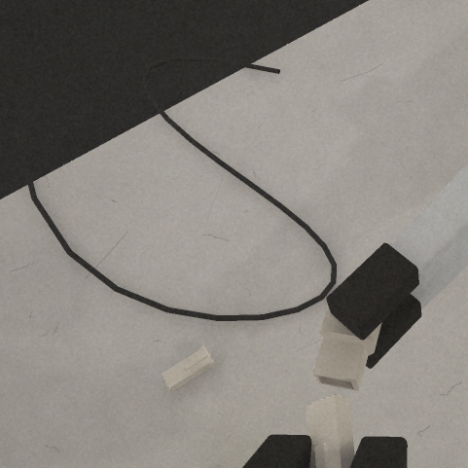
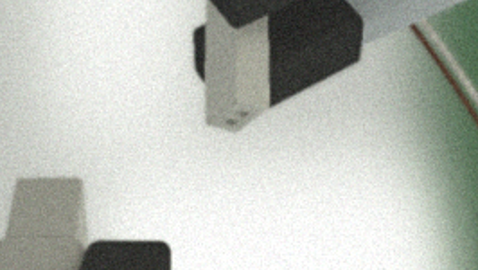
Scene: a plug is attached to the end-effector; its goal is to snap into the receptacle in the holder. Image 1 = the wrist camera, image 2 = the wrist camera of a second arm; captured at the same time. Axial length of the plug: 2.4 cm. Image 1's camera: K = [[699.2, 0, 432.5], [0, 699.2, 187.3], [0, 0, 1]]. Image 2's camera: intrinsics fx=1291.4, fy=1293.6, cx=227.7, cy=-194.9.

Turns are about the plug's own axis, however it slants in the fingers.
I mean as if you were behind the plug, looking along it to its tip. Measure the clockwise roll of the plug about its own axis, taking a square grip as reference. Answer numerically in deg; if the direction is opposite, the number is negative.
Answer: -31.4
